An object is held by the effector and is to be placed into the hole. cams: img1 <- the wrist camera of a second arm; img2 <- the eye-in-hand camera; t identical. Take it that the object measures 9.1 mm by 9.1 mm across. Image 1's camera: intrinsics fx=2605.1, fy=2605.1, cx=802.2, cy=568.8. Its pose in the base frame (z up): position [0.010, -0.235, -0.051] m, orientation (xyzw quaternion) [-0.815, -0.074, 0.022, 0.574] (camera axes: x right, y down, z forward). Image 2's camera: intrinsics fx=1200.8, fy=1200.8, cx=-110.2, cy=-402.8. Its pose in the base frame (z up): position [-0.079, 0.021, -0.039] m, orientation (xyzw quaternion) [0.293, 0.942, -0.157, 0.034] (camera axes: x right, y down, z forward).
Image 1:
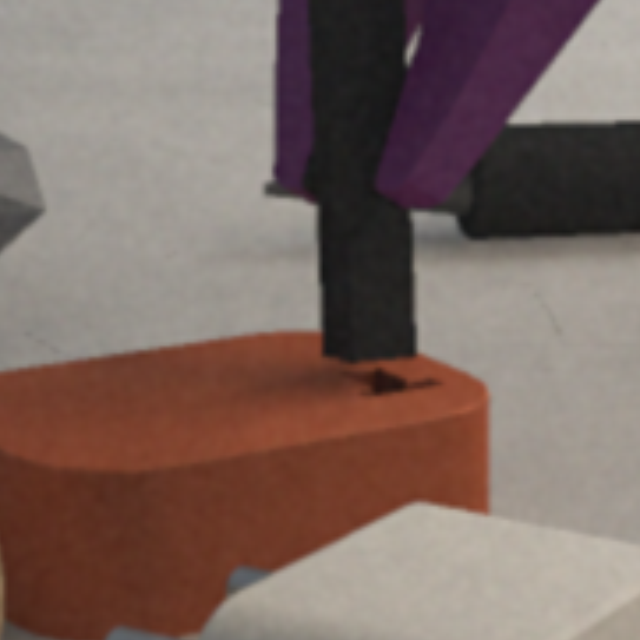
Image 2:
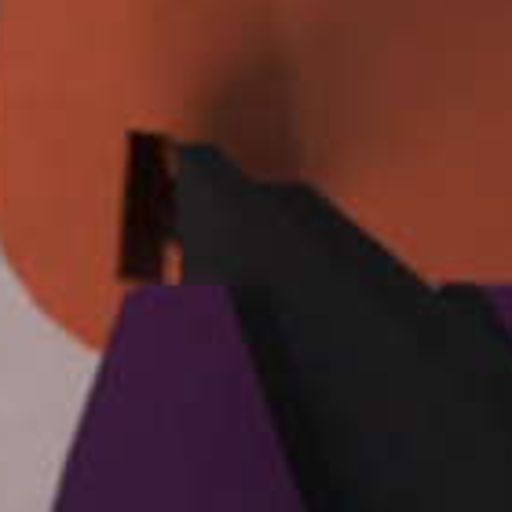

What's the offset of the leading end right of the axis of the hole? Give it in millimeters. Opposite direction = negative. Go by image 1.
-2.3
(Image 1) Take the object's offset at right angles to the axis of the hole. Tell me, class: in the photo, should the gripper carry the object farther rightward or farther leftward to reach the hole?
It should carry it farther rightward.
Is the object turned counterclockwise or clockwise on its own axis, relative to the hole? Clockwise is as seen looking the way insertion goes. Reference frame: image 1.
Counterclockwise
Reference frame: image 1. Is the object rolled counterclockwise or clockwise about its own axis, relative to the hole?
Counterclockwise
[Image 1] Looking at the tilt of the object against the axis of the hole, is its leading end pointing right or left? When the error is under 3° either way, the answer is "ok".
ok
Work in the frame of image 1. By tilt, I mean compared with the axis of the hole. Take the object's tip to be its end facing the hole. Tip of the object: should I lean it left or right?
Left.
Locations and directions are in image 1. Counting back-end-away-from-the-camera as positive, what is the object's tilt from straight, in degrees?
10 degrees
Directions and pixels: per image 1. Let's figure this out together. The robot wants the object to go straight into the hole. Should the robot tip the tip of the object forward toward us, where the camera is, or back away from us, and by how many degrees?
Back away from us, 10 degrees.
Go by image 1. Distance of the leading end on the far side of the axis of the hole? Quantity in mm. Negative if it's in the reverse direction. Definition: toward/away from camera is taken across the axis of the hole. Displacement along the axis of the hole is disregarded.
+2.2
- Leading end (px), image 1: [360, 358]
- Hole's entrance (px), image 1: [381, 380]
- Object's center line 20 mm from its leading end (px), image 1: [353, 180]
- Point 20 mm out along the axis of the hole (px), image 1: [380, 205]
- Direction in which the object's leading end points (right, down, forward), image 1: [0.01, 0.98, 0.17]
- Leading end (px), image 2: [244, 214]
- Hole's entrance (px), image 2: [194, 214]
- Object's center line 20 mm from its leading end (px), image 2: [357, 336]
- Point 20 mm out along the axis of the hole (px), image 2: [225, 292]
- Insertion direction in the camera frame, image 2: [0.16, 0.28, 0.95]
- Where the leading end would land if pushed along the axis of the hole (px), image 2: [240, 208]
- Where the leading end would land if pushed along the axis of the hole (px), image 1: [360, 374]
